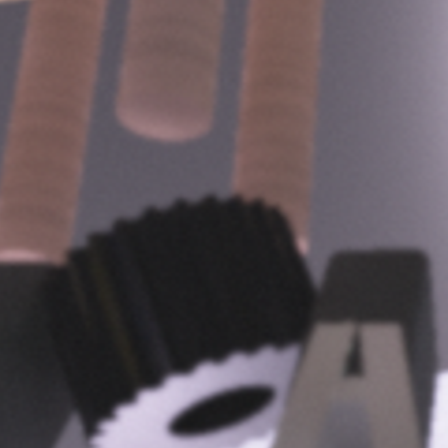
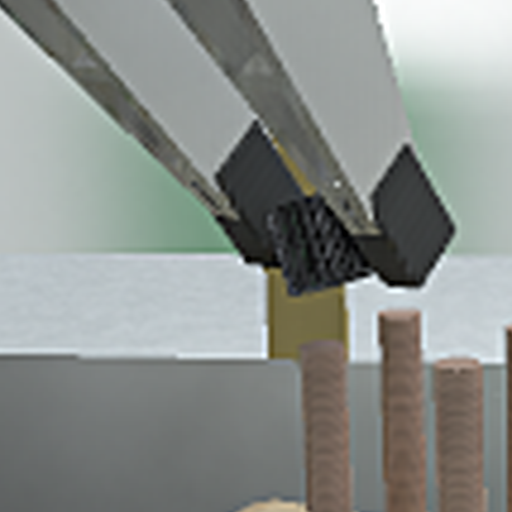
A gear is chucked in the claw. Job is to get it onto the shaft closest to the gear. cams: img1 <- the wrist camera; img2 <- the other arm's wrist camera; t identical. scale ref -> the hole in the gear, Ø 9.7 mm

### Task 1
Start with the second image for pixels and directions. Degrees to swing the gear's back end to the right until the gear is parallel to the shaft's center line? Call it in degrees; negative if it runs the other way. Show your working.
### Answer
Leading end at [349, 278]
10 mm back along its center line: [333, 224]
If it were straight, that would be at [348, 222]
The difference has a component of 14.8 px to the left
At about 5.69 px/mm, that's 14.8 / 5.69 = 2.6 mm
Its back end leans asin(2.6 / 10) = 15° that way, so its leading end points to the right
Answer: +15

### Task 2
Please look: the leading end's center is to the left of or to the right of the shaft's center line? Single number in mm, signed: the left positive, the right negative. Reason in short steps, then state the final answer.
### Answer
Leading end at [349, 278], shaft at [322, 345]
Gap along the axis ≈ 10.6 mm
Pushed straight on, it lands at [351, 337]
Its miss has a component of 29.8 px to the right
Scale that way ≈ 5.68 px/mm
Offset = 29.8 / 5.68 = 5.2 mm
Answer: -5.2

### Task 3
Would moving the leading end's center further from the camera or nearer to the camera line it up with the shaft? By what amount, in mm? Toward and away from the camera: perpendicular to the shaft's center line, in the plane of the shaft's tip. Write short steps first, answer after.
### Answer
The second image: leading end at [349, 278], shaft at [322, 345]
The first image: leading end at [170, 263], shaft at [164, 116]
Let g be the gap along the axis, d the offset away from the second image's camera, and s the offset to the right in the second image
s ≈ 5.2 mm
In the second image it looks 11.6 mm out along the axis: 0.97 g + 0.25 d = 11.6
In the first image it looks 1.9 mm across the axis (right is positive): 0.86 d - 0.52 s = 1.9
Solving: g = 10.6 mm, d = 5.4 mm
Answer: nearer, 5.4 mm

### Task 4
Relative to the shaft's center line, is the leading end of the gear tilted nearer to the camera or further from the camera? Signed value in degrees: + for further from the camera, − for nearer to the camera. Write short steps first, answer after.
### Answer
If it were straight, the gear would be seen about 78° from end-on
It's seen about 94° from end-on
Its back end leans 94 - 78 = 16° further from the camera, so its leading end points nearer to the camera
Answer: -16
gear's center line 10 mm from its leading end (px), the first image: [204, 361]
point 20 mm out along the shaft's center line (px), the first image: [139, 329]
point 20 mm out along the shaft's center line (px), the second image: [318, 232]
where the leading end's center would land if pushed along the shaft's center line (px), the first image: [181, 158]

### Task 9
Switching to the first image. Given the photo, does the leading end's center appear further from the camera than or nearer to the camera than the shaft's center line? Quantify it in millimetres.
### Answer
further, 7.3 mm

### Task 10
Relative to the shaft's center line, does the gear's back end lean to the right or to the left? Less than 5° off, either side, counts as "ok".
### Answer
right

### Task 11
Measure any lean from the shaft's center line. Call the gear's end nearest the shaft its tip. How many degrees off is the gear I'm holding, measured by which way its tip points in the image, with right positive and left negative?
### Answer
-22°
